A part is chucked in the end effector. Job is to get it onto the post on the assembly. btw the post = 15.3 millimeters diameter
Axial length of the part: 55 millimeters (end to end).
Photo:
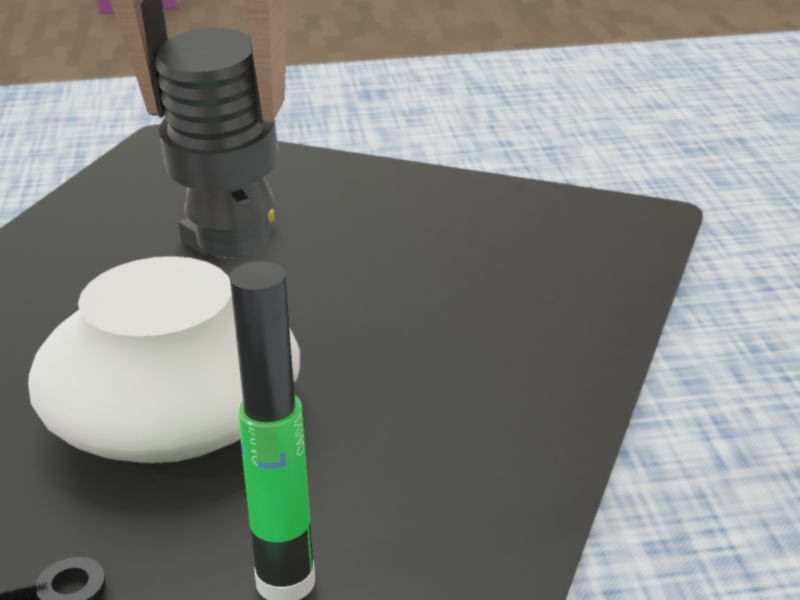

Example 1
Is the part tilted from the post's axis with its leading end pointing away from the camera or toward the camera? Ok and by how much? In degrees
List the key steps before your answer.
Leading end at (234, 236)
50 mm back along its center line: (208, 68)
If it were straight, that would be at (215, 58)
The difference has a component of 8.4 px toward the camera
At about 1.44 px/mm, that's 8.4 / 1.44 = 5.8 mm
Its tail end leans asin(5.8 / 50) = 7° that way, so its leading end points away from the camera
Answer: Away, 7°

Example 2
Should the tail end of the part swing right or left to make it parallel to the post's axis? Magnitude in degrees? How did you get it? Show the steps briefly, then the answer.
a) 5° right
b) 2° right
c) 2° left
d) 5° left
Leading end at (234, 236)
50 mm back along its center line: (208, 68)
If it were straight, that would be at (215, 58)
The difference has a component of 7.8 px left
At about 4.14 px/mm, that's 7.8 / 4.14 = 1.9 mm
Its tail end leans asin(1.9 / 50) = 2° that way, so its leading end points right
Answer: b

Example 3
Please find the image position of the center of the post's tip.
(257, 275)

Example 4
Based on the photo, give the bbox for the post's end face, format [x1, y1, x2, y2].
[229, 261, 285, 289]

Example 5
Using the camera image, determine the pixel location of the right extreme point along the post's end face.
(285, 272)

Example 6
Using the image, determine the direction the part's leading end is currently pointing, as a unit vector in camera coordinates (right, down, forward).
[0.04, 0.78, 0.63]

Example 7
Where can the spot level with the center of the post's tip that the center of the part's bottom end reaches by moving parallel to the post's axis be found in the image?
(238, 275)

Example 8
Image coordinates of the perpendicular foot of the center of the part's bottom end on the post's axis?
(253, 236)
